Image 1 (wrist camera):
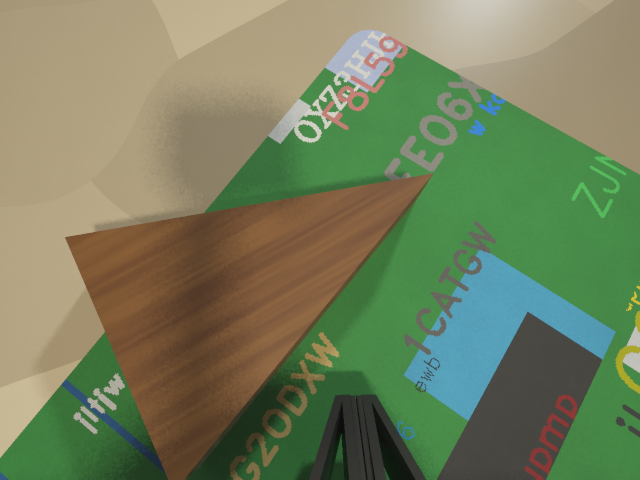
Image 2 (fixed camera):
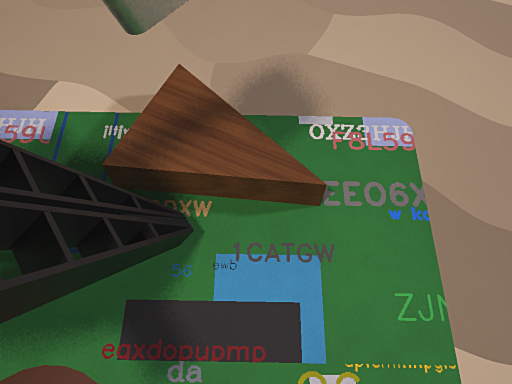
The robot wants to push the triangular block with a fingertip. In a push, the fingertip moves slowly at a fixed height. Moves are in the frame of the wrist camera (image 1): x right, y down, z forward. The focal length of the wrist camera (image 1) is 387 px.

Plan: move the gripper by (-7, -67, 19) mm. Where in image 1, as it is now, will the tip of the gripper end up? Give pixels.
(327, 174)

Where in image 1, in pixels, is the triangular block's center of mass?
(238, 293)

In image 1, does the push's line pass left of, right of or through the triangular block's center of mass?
Right of it

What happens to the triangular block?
It slides, and turns counterclockwise by about 30° (seen from above).

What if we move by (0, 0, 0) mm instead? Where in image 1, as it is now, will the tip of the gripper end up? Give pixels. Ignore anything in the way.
(354, 410)

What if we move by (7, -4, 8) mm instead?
(376, 384)

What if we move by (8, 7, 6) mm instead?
(379, 426)
